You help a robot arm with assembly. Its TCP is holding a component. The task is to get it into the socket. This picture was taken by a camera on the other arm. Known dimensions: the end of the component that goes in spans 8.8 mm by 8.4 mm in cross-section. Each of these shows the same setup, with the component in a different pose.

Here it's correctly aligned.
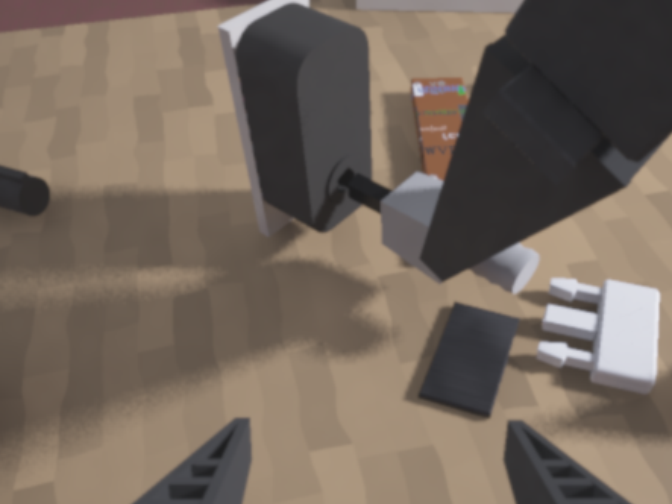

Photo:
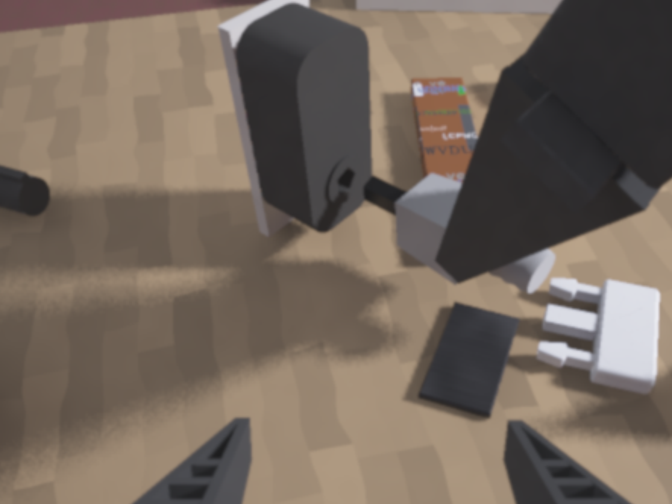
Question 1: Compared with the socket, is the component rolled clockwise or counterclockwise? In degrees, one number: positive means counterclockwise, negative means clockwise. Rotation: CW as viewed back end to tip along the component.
0

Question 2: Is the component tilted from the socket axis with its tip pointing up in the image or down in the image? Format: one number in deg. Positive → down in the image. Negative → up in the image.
1

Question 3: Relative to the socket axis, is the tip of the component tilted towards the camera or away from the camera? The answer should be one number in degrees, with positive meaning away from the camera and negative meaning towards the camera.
2

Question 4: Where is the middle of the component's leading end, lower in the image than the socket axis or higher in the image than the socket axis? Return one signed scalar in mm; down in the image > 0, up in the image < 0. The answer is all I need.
-2
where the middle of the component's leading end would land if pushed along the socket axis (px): (352, 178)
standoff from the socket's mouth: 8 mm
